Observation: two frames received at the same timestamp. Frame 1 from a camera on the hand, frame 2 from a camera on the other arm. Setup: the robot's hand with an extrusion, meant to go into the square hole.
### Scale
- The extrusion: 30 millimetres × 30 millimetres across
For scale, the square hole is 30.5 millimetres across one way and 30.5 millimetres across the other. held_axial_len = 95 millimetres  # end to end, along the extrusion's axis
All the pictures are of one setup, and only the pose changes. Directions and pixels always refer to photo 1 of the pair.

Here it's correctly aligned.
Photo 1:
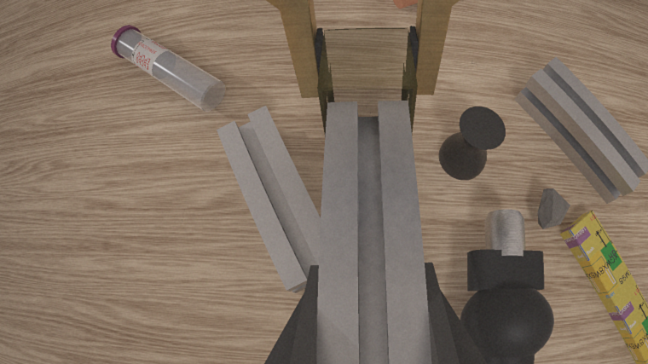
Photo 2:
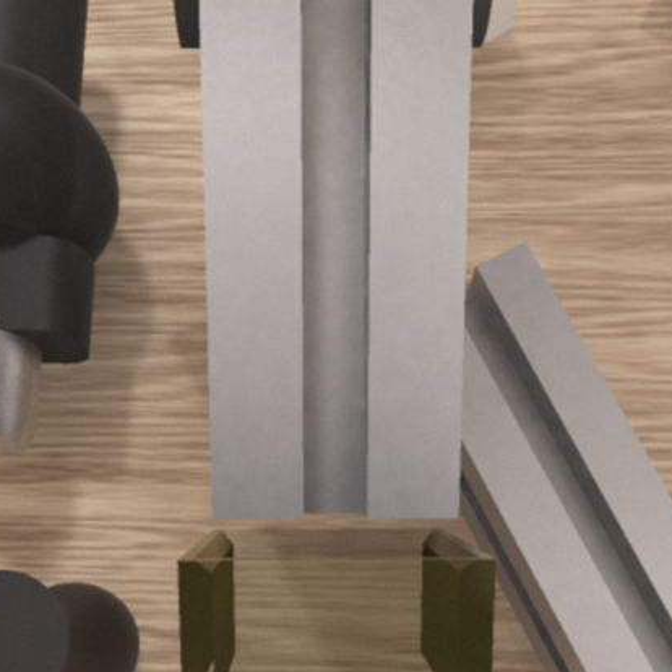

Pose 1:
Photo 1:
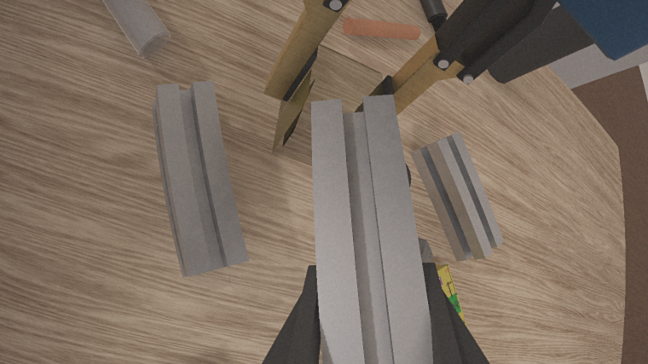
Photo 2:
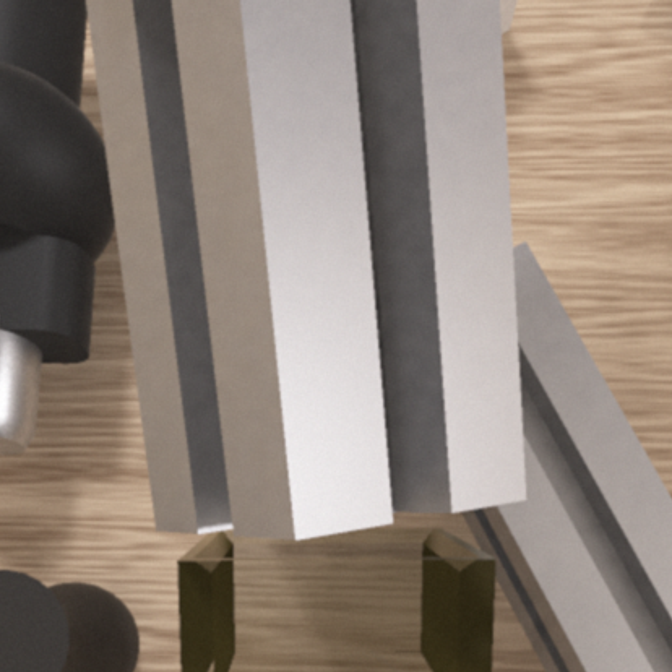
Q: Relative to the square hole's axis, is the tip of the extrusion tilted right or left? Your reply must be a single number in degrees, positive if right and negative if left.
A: -5
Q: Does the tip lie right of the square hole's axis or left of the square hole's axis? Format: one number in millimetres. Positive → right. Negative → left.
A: 11
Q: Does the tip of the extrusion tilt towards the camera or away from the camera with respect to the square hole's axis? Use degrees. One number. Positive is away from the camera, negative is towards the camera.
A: -3
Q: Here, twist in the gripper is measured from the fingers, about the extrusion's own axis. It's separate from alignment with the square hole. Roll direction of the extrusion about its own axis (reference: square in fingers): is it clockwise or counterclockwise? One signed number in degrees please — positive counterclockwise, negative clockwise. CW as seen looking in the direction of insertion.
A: 0
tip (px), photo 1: (353, 123)

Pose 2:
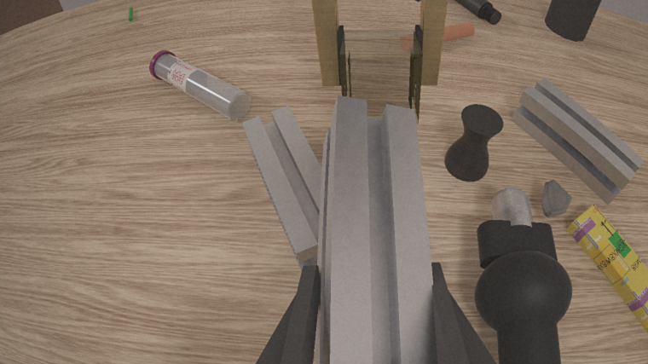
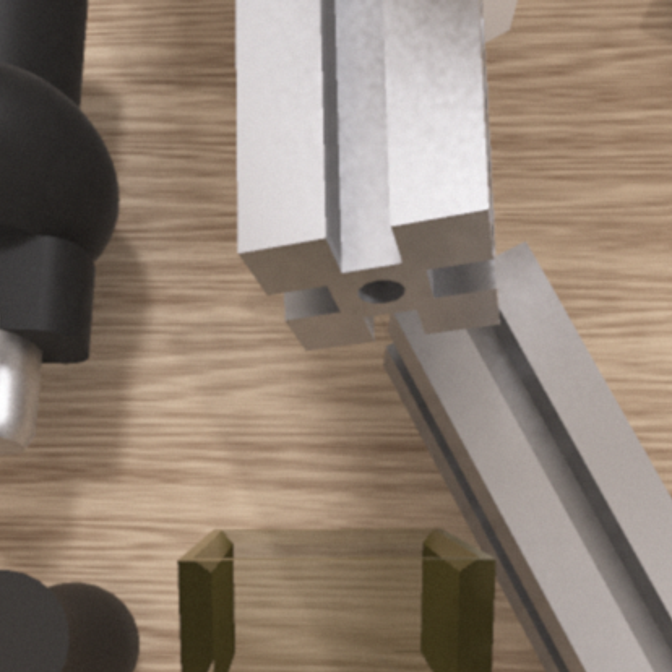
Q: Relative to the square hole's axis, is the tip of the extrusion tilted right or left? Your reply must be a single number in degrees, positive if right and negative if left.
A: 0
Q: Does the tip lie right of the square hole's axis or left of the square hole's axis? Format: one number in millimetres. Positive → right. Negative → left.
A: -7
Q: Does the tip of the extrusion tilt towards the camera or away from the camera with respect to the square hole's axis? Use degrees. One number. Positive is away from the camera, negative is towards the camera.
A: -17
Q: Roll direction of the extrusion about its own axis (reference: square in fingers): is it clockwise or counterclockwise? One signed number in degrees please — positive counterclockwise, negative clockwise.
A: -16
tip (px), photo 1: (366, 127)

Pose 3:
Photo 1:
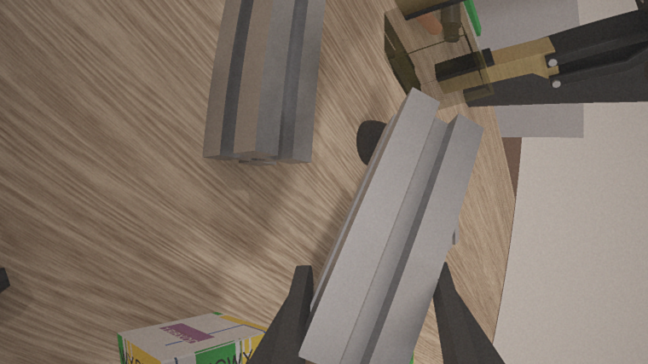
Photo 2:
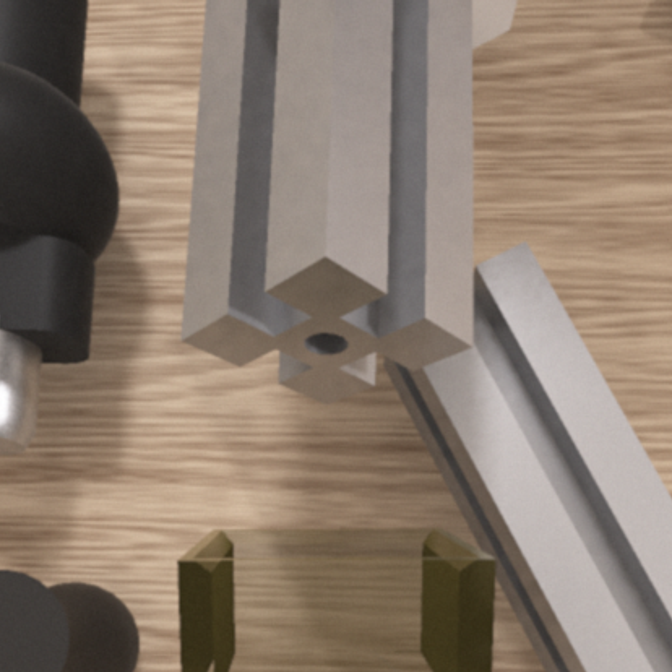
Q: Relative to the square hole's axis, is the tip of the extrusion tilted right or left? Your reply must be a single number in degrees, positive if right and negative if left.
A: 21
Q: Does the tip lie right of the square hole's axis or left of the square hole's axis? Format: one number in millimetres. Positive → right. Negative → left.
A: -7
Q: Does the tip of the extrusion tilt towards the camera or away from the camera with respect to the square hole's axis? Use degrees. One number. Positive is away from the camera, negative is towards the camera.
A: -3
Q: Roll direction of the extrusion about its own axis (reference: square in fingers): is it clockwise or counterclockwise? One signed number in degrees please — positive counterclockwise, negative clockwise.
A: -19
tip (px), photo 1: (431, 126)

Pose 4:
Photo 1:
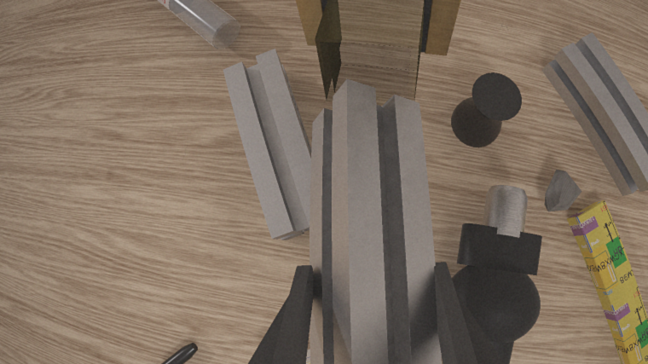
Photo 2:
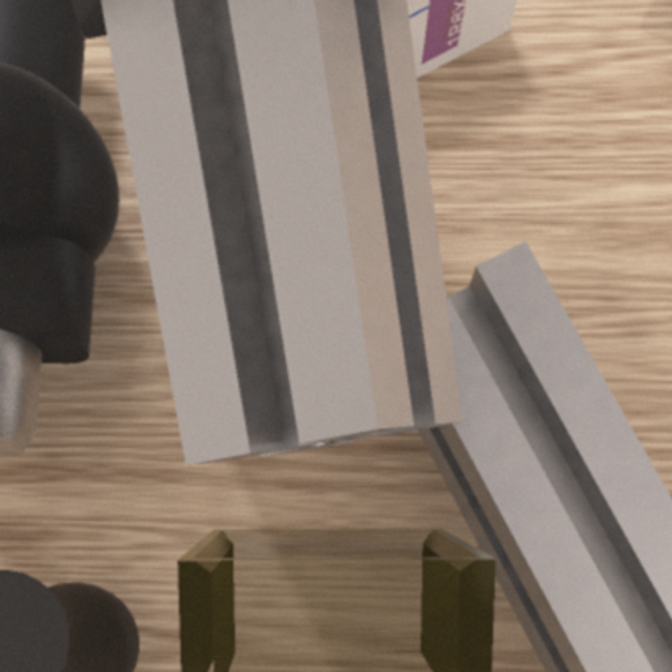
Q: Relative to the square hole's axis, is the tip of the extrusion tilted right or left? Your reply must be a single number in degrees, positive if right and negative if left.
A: -9
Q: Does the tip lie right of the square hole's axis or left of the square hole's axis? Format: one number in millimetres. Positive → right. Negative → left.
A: 1
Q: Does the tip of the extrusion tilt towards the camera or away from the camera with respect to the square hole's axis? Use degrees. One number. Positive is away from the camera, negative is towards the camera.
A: 0
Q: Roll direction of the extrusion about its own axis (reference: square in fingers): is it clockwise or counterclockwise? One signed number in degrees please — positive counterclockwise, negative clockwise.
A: -30
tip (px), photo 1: (364, 112)
